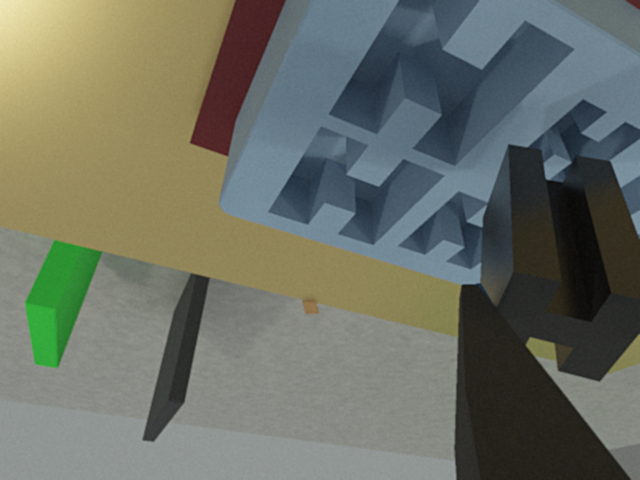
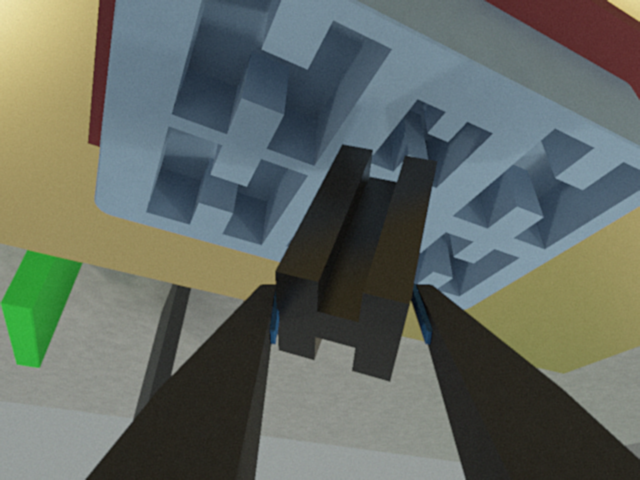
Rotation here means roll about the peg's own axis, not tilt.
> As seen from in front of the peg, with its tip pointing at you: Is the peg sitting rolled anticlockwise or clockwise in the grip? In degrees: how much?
Anticlockwise, 2°
